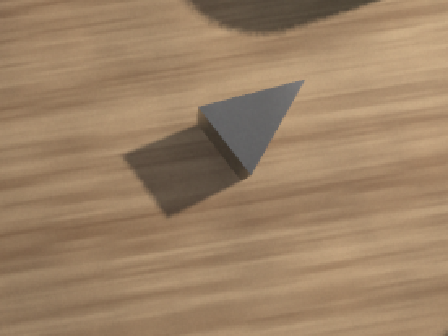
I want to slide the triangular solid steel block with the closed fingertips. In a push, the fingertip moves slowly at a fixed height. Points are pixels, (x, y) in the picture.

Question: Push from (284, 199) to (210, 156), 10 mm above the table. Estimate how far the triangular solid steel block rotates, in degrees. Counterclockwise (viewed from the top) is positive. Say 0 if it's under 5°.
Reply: -52
